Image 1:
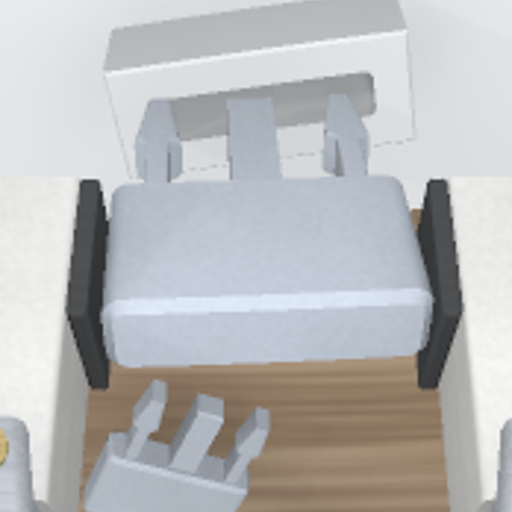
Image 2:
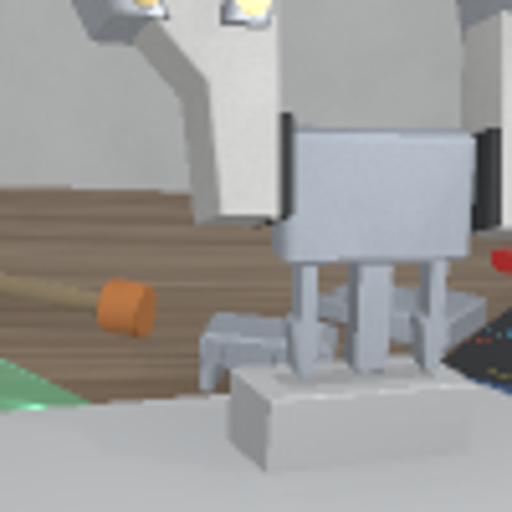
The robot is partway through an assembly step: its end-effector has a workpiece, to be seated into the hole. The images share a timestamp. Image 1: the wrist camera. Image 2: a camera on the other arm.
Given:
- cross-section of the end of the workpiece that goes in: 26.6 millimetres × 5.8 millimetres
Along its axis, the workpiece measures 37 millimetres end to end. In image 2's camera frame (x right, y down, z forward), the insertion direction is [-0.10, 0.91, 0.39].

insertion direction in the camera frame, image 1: [-0.03, -0.57, 0.82]
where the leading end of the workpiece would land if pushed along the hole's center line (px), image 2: x=364, y=374
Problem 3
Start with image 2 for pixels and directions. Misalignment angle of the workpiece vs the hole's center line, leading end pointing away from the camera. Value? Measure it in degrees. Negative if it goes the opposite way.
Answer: -1
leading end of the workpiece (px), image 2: x=364, y=367
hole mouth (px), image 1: x=263, y=108
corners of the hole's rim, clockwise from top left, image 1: x=147, y=102, x=372, y=70, x=377, y=115, x=157, y=145
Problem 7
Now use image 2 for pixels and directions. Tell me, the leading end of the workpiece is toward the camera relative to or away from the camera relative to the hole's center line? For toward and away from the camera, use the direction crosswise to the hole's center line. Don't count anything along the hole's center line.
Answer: away
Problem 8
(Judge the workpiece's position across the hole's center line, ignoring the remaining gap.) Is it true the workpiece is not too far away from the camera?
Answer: No
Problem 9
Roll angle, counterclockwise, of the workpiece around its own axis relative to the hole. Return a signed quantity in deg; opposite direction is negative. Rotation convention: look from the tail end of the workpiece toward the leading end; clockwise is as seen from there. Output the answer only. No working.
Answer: -8
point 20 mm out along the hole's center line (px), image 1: x=269, y=205
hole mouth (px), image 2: x=355, y=375
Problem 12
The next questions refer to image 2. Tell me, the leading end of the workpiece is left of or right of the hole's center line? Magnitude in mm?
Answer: right, 1.4 mm
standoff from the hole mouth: 1.1 mm
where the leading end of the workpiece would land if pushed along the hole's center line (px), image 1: x=249, y=111
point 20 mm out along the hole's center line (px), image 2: x=366, y=252
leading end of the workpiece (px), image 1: x=249, y=116
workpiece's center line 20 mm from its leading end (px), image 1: x=258, y=220
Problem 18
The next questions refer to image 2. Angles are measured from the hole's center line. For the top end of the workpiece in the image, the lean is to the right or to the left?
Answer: left
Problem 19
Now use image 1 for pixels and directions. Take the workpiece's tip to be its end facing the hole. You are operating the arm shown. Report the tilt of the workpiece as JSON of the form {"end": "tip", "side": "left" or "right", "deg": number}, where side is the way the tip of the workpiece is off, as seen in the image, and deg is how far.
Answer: {"end": "tip", "side": "left", "deg": 2}
